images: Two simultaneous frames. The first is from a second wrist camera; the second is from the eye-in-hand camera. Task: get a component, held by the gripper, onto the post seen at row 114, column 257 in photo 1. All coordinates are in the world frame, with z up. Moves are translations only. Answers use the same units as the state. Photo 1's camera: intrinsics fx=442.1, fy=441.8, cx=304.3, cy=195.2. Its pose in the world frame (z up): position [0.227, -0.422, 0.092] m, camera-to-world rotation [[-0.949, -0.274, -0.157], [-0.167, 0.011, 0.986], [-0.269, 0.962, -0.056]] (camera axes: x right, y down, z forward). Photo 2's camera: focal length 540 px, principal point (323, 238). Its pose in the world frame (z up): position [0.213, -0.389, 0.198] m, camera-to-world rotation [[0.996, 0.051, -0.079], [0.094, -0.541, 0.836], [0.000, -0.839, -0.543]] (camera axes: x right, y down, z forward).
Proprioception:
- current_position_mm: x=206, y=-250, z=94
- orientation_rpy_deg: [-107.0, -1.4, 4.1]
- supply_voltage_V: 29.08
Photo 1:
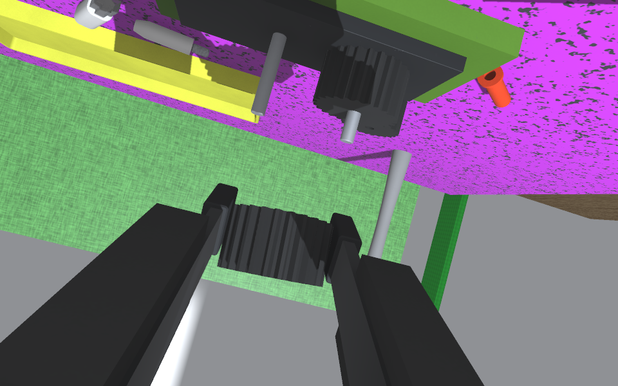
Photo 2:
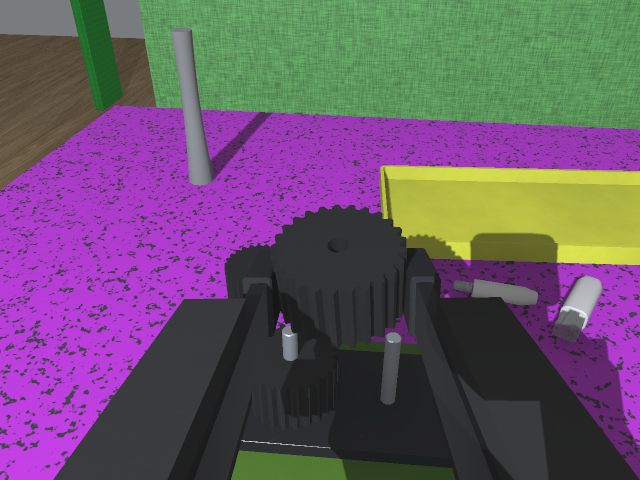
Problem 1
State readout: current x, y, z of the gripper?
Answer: x=206, y=-250, z=94
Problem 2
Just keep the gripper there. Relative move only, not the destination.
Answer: x=0, y=0, z=0
